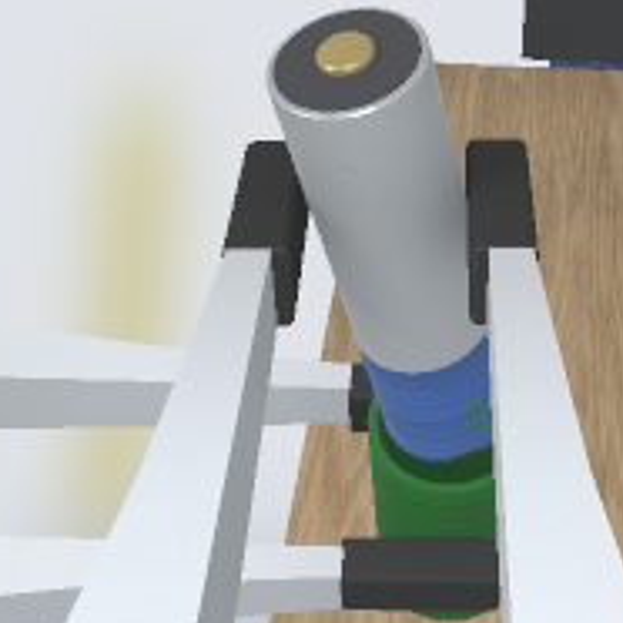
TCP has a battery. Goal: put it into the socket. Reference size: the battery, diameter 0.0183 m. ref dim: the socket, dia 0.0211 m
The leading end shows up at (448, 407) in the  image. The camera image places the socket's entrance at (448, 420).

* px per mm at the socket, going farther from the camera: 5.9
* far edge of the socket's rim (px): (448, 360)
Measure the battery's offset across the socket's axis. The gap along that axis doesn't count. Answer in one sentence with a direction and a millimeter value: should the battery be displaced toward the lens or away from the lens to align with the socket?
It should be displaced 2.9 mm away from the lens.
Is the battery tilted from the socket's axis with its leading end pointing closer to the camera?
yes
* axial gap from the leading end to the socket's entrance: 8.0 mm
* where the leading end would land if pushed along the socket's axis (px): (449, 437)
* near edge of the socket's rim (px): (448, 484)
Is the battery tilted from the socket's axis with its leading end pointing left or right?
right
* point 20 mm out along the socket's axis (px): (448, 340)
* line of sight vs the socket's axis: 32°
